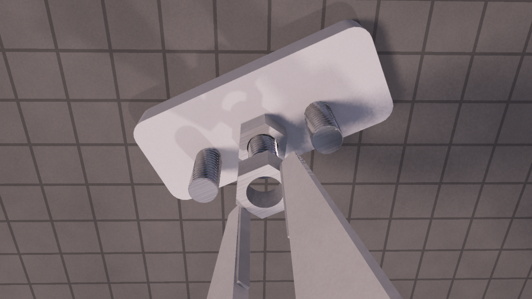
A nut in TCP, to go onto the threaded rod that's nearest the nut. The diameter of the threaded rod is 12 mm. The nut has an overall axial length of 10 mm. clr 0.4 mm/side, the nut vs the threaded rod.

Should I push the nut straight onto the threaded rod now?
Yes. It's lined up and straight, so guide it straight on.
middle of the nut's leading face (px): (264, 176)
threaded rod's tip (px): (263, 166)
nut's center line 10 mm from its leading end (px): (265, 192)
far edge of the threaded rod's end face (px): (264, 179)
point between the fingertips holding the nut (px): (264, 185)
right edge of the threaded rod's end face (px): (278, 165)
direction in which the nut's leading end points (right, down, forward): [-0.04, -0.46, 0.89]
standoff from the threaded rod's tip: 7.4 mm
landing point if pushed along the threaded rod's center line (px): (263, 166)
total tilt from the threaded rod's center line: 0°
